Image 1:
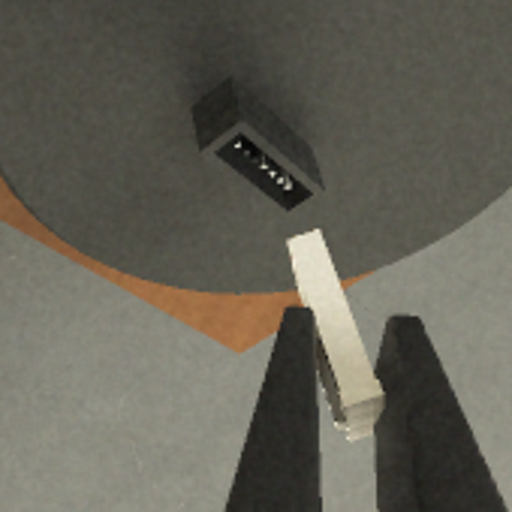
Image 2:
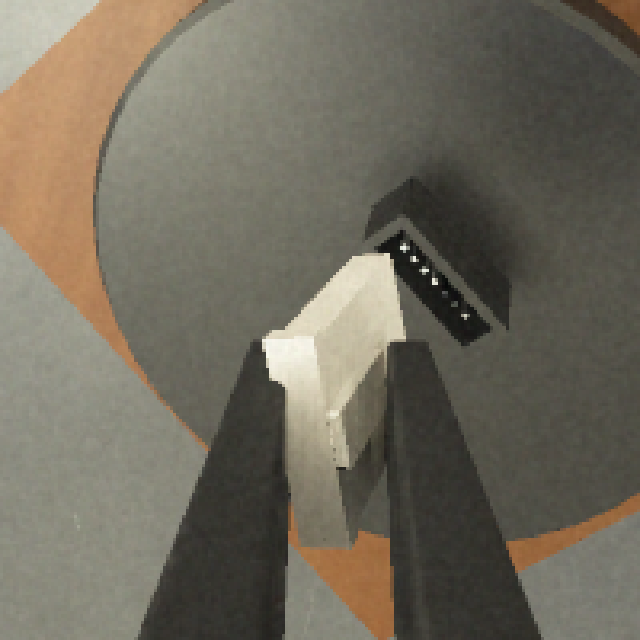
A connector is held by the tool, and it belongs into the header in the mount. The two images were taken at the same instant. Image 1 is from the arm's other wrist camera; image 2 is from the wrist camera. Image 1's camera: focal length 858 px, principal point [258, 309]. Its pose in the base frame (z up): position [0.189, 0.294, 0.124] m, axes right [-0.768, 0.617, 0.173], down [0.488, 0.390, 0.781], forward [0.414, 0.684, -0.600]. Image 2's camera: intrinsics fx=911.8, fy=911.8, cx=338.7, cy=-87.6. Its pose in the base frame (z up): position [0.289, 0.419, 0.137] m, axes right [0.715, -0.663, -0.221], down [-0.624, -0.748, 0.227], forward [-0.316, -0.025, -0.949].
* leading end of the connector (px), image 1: [307, 260]
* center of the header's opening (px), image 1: [265, 174]
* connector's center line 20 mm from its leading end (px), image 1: [355, 391]
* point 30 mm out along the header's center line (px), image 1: [308, 340]
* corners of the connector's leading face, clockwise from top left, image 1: [285, 238], [318, 227], [326, 279], [297, 288]
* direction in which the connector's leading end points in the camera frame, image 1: [-0.29, -0.88, 0.39]
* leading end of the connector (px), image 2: [386, 328]
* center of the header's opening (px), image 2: [433, 289]
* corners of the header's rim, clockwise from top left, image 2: [374, 248], [402, 228], [492, 329], [463, 348]
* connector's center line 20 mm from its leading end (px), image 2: [322, 419]
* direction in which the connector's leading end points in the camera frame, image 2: [0.35, 0.00, 0.94]
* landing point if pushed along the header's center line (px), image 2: [404, 258]
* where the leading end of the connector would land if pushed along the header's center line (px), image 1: [288, 191]
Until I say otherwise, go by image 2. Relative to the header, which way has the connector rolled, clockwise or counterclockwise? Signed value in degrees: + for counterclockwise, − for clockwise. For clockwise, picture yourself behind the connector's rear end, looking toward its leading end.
-27.6
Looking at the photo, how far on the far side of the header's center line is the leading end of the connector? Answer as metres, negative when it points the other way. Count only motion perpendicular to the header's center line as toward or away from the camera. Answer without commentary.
-0.0032
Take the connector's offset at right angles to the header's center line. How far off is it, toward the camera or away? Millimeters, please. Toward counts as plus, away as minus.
+3.2 mm
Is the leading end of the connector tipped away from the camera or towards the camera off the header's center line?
away
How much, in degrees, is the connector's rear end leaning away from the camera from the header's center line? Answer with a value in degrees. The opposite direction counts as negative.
-11.1
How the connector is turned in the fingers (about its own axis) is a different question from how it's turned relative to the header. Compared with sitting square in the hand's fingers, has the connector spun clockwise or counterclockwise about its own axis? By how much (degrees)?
counterclockwise, 11.4 deg
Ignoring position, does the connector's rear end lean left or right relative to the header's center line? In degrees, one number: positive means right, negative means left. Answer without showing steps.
-10.0
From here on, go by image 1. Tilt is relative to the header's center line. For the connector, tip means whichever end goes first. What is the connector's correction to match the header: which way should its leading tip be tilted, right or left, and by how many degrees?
Right, 4.2 degrees
